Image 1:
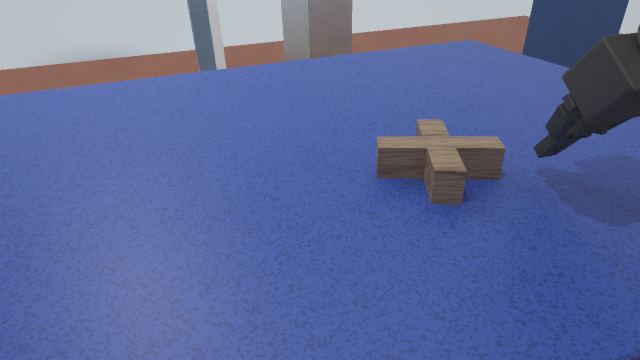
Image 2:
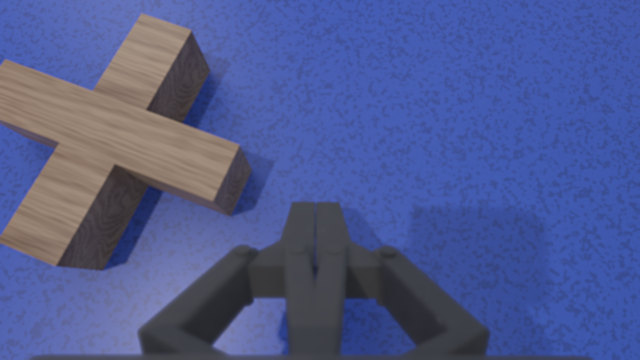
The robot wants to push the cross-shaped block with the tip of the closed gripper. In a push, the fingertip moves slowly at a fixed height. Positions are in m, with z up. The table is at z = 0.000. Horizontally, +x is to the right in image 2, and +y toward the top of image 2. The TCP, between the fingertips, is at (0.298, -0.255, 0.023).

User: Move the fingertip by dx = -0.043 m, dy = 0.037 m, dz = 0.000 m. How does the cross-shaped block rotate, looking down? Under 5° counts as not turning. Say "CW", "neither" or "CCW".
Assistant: CCW
